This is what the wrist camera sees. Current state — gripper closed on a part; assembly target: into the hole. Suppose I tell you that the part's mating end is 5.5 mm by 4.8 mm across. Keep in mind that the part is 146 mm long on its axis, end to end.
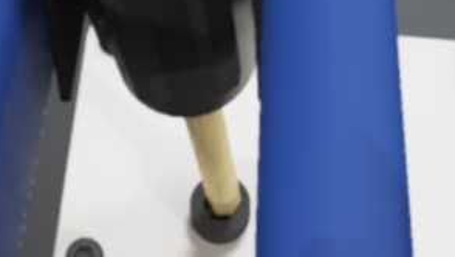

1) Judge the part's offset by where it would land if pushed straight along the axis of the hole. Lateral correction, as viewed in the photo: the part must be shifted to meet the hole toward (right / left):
Left
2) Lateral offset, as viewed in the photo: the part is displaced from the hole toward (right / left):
Right
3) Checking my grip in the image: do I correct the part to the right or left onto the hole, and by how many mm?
Left, 0.8 mm
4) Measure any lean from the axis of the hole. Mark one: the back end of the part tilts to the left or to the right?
left
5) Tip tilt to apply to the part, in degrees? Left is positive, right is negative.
+3°
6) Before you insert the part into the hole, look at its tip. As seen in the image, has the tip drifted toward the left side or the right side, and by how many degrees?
The right side, 3 degrees
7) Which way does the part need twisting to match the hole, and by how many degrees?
Clockwise, 4°
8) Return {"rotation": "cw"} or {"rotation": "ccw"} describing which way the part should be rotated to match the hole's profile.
{"rotation": "cw"}
